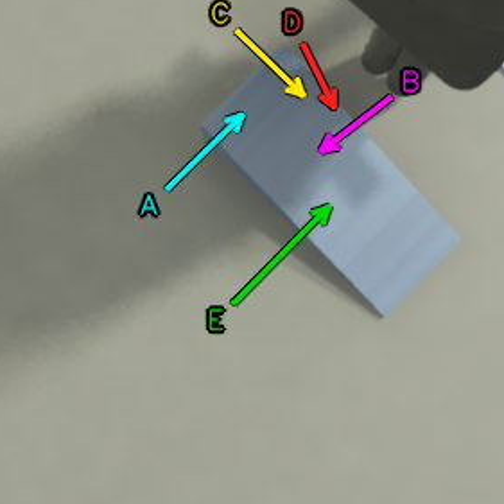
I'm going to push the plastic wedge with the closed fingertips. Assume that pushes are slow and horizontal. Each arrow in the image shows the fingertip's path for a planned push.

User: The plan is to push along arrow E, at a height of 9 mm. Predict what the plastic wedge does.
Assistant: It slides, and turns counterclockwise by about 20° (seen from above).
